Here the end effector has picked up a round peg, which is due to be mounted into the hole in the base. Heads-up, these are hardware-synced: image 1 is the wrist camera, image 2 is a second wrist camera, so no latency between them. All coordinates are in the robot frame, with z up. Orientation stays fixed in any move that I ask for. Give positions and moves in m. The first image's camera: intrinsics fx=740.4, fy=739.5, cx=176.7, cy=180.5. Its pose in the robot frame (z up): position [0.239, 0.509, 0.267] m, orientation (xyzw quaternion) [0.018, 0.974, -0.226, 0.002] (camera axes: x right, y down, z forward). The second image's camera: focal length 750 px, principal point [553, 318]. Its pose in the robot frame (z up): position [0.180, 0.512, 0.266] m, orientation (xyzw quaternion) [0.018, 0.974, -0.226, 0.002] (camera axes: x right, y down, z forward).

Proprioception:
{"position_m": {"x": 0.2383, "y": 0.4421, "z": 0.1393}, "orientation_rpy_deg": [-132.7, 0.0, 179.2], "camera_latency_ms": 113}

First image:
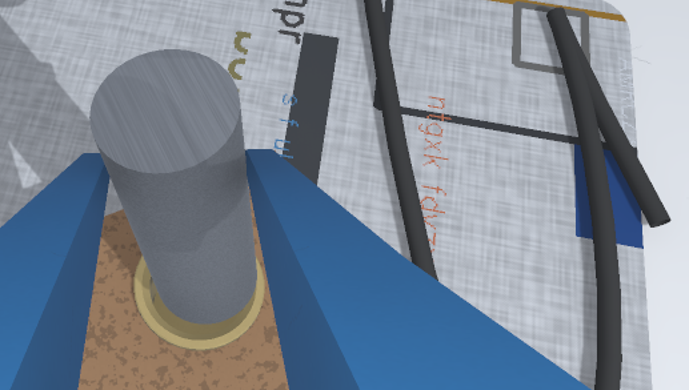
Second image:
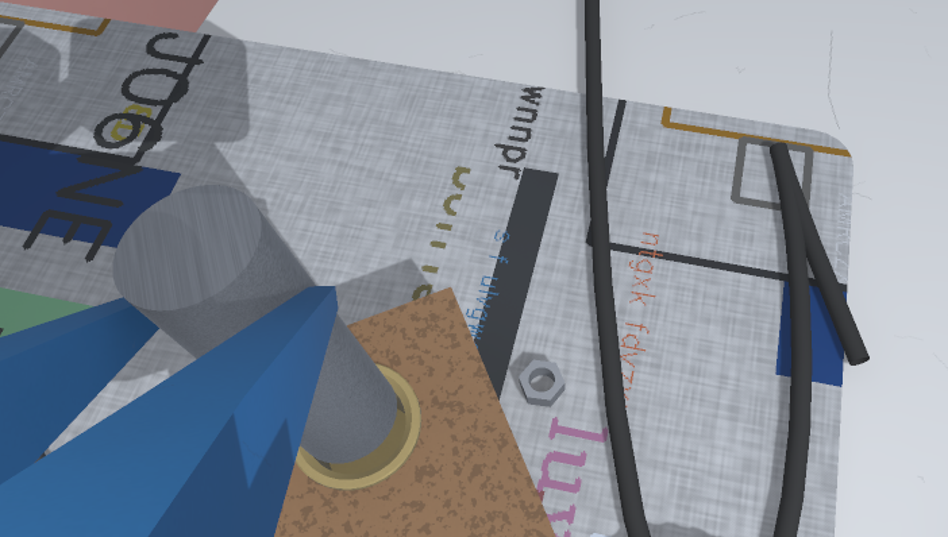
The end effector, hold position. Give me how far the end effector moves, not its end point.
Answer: {"x": 0.0000, "y": 0.0000, "z": 0.0000}
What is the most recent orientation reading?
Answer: [-132.7, 0.0, 179.2]
